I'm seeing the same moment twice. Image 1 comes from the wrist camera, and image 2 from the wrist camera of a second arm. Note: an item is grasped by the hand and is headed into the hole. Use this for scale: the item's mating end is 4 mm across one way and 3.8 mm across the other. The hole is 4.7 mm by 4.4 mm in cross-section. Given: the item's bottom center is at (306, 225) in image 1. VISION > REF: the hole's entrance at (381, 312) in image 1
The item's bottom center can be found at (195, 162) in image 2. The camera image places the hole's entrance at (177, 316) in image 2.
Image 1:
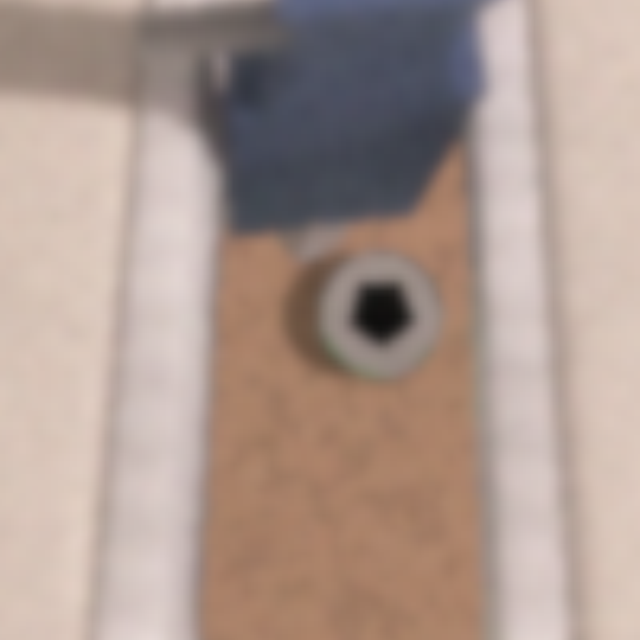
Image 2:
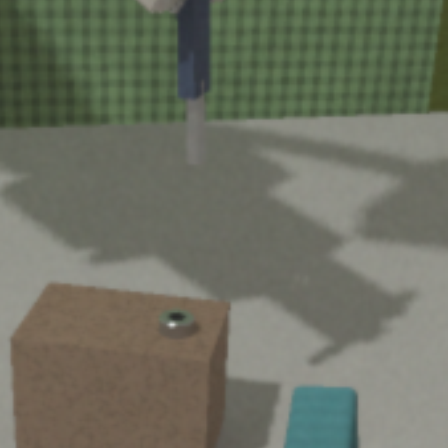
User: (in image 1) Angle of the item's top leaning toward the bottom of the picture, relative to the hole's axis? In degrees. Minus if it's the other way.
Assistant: +3

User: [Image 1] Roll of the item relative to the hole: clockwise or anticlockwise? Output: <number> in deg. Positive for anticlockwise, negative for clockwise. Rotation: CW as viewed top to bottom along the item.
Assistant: -14

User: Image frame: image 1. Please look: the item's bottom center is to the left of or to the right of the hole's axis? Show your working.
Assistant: Bottom at (306, 225), hole at (381, 312)
Gap along the axis ≈ 35.2 mm
Pushed straight in, it lands at (290, 313)
Its miss has a component of 90.8 px to the left
Scale that way ≈ 15.11 px/mm
Offset = 90.8 / 15.11 = 6.0 mm
Answer: Left

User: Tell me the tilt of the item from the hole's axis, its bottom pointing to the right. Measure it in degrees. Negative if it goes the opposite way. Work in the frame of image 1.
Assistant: 0

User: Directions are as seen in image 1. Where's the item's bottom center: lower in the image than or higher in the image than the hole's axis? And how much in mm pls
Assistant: Lower, 0.2 mm
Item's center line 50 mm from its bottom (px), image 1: (357, 51)
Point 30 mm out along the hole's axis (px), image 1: (412, 239)
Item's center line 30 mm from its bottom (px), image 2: (194, 21)
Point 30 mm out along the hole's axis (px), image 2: (180, 192)
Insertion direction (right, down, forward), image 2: [-0.06, 0.87, 0.49]
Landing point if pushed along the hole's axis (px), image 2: (190, 307)
